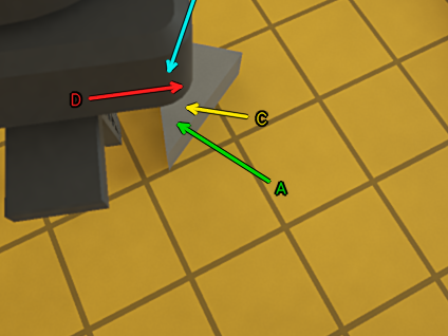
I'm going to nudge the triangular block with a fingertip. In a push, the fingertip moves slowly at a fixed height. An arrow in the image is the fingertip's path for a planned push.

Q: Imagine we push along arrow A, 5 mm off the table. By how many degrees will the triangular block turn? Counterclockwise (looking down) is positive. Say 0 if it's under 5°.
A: -26
